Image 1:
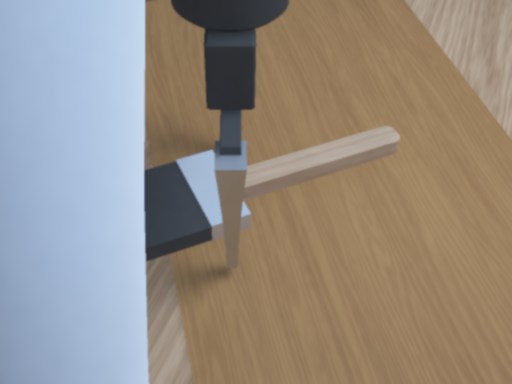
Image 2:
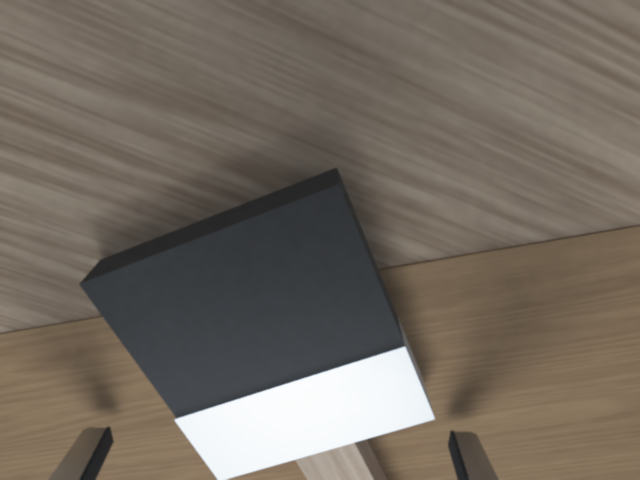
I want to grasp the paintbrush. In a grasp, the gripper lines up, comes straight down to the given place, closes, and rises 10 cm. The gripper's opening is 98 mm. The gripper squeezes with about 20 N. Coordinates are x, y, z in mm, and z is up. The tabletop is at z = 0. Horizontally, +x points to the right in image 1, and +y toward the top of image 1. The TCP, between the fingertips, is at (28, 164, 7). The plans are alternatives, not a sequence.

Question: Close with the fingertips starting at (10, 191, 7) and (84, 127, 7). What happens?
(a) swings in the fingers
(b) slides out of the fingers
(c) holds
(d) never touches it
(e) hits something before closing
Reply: e

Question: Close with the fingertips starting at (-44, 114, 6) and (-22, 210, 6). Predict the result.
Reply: It slips out as the fingers close.

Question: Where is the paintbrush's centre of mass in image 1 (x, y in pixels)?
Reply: (231, 187)

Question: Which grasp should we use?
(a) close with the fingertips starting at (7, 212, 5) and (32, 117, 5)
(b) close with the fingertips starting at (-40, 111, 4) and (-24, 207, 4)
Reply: (a)

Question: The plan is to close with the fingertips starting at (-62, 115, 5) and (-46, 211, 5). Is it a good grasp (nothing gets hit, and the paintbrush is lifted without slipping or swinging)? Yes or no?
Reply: No

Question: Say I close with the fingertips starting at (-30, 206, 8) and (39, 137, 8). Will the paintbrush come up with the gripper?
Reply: Yes

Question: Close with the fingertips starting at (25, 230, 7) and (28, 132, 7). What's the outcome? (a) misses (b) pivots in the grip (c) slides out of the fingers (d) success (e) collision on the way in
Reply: d

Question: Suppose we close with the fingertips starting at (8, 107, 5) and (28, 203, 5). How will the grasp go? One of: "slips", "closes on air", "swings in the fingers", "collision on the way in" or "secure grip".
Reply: secure grip

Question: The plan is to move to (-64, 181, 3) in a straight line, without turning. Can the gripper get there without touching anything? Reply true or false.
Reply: false

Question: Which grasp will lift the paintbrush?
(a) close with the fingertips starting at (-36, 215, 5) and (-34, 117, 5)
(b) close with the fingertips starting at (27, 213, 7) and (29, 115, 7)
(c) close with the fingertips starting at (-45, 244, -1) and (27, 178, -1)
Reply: (b)
